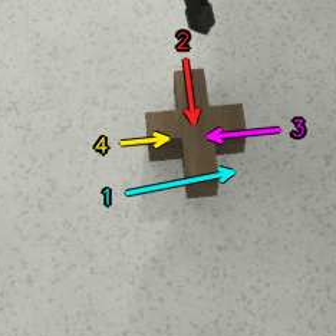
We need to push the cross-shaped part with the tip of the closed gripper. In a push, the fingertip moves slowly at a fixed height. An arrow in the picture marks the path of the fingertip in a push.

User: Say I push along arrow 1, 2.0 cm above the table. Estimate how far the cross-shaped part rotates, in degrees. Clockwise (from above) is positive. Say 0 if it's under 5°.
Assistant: -42
